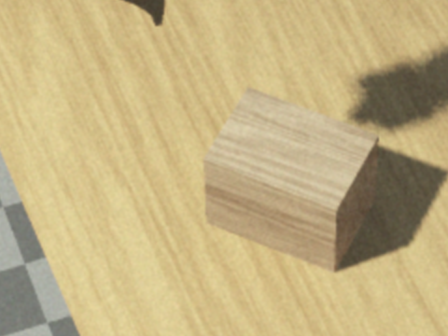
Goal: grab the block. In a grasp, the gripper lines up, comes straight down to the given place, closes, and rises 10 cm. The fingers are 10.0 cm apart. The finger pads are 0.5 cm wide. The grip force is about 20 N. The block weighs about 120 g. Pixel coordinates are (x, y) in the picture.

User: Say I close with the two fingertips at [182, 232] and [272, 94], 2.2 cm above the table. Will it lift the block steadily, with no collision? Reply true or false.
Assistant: true
